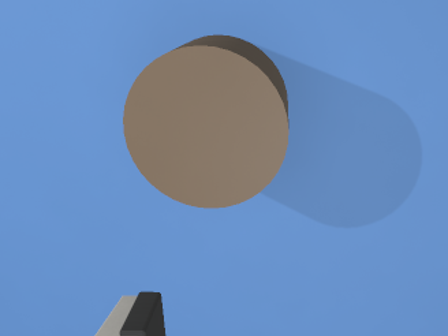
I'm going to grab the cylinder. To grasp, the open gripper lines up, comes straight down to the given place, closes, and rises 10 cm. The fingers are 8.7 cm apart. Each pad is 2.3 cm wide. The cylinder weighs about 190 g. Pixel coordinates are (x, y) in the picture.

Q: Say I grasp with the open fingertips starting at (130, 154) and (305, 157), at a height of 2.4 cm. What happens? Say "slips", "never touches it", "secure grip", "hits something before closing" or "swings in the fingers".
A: secure grip
